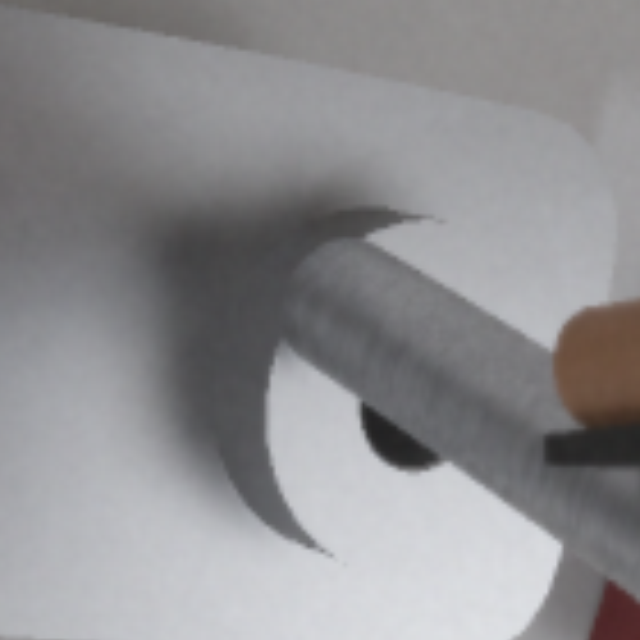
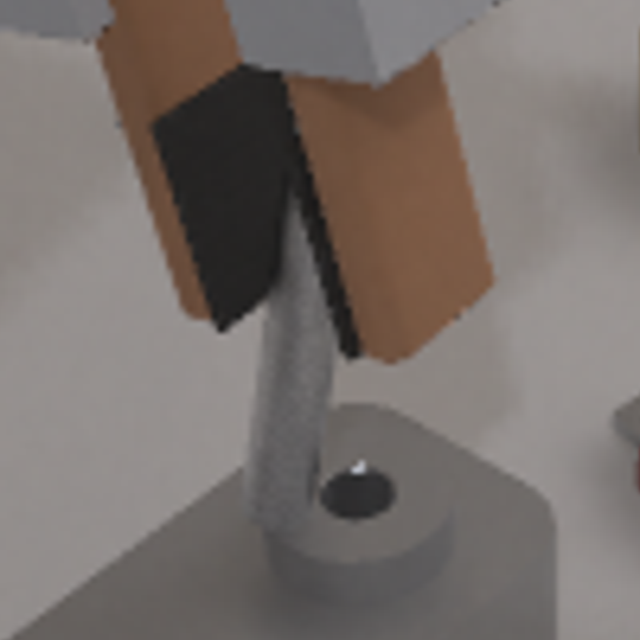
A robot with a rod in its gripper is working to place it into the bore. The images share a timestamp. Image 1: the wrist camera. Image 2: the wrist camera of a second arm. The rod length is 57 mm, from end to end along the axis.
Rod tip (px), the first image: (340, 302)
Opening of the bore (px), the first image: (420, 399)
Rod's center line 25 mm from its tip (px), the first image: (599, 473)
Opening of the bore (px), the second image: (358, 492)
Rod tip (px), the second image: (276, 503)
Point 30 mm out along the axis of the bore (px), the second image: (341, 277)
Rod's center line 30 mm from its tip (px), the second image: (305, 309)
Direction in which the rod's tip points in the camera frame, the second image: [-0.20, 0.72, 0.66]
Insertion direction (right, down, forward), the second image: [-0.02, 0.80, 0.61]
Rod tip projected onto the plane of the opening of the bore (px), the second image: (277, 509)
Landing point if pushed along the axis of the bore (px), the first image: (331, 300)
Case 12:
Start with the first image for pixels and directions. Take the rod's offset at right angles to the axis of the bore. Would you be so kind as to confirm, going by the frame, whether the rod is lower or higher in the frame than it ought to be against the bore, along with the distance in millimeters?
Higher, 4.1 mm
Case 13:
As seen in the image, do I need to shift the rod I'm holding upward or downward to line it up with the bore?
downward
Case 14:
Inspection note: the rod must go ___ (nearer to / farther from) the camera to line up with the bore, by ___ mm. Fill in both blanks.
Farther from, 7.9 mm
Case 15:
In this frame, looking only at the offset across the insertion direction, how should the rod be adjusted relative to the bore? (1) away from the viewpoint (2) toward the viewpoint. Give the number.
1
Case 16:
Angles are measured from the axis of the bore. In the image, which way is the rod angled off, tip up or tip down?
Tip up
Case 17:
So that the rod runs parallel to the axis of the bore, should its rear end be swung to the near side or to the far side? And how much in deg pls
Near side, 3 deg
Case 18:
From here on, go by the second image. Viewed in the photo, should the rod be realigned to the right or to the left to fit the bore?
Right
